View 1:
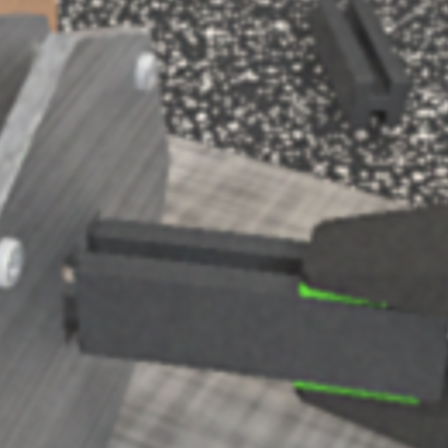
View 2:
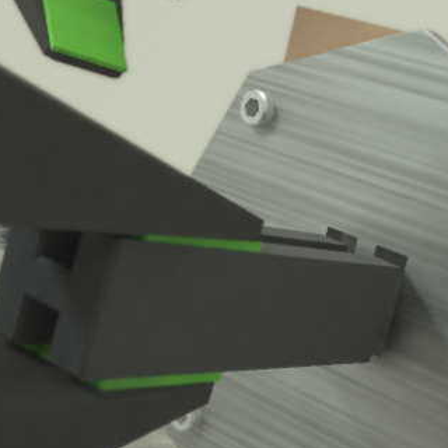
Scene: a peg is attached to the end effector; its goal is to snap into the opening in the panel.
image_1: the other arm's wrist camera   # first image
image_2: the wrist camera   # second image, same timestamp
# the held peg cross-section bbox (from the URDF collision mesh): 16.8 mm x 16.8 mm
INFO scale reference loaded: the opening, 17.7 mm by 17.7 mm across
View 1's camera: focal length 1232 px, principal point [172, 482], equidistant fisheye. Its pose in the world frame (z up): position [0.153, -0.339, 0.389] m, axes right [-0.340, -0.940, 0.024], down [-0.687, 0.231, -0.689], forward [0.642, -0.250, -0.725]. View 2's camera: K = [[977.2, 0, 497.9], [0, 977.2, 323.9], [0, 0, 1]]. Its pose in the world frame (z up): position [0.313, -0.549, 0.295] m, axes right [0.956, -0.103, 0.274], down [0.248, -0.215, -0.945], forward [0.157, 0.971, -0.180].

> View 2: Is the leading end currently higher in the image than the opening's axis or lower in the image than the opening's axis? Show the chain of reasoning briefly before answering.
Leading end at [346, 297], opening at [354, 291]
Gap along the axis ≈ 1.2 mm
Pushed straight in, it lands at [351, 297]
Its miss has a component of 6.6 px down in the image
Scale that way ≈ 5.9 px/mm
Offset = 6.6 / 5.9 = 1.1 mm
Answer: lower

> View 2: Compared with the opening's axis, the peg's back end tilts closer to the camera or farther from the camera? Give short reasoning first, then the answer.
If it were straight, the peg would be seen about 39° from end-on
It's seen about 33° from end-on
Its back end leans 39 - 33 = 6° closer to the camera, so its leading end points farther from the camera
Answer: closer

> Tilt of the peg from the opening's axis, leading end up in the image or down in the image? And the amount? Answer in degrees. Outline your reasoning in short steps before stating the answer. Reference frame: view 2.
Leading end at [346, 297]
50 mm back along its center line: [118, 287]
If it were straight, that would be at [92, 296]
The difference has a component of 9.1 px up in the image
At about 8.11 px/mm, that's 9.1 / 8.11 = 1.1 mm
Its back end leans asin(1.1 / 50) = 1° that way, so its leading end points down in the image
Answer: 1 deg down

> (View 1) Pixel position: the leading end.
[89, 284]

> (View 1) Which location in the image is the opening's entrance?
[82, 277]

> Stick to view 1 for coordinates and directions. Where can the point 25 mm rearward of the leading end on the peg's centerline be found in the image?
[234, 302]

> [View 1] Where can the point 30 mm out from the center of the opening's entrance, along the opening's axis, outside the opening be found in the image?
[255, 313]

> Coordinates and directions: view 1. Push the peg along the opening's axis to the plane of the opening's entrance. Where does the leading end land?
[82, 283]

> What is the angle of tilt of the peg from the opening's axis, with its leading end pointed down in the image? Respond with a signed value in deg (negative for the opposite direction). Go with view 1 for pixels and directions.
+5

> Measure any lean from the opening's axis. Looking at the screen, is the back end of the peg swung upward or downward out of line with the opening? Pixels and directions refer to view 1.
upward
